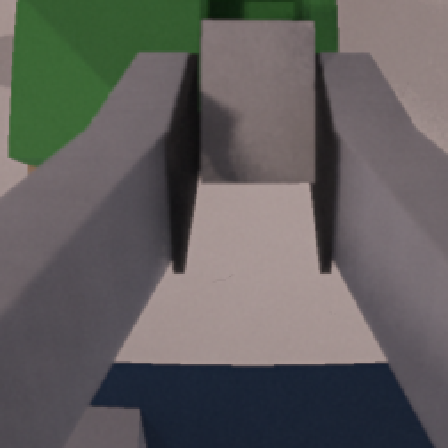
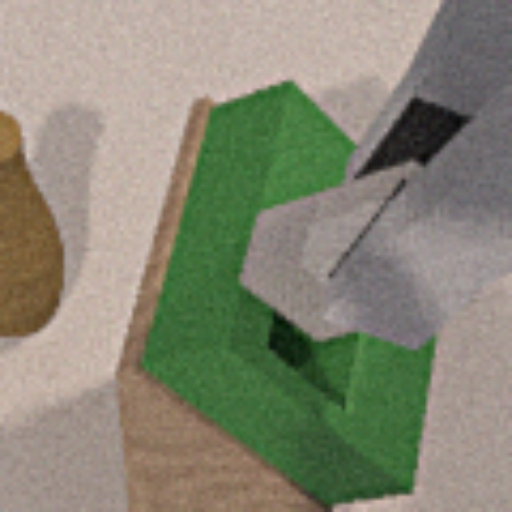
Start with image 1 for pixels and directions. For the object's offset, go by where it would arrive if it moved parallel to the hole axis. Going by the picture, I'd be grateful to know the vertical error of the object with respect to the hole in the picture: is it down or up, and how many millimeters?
Down, 15.5 mm
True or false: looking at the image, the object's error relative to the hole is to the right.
False
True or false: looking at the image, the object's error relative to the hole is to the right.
False
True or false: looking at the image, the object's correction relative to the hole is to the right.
True
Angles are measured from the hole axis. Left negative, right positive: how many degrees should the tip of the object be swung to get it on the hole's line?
2°
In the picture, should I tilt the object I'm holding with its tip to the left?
No
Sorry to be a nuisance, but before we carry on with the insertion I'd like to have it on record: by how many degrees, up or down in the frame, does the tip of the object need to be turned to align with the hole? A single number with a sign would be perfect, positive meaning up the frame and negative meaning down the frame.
-5°
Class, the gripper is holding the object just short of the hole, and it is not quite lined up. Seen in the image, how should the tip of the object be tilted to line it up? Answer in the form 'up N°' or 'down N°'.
down 5°
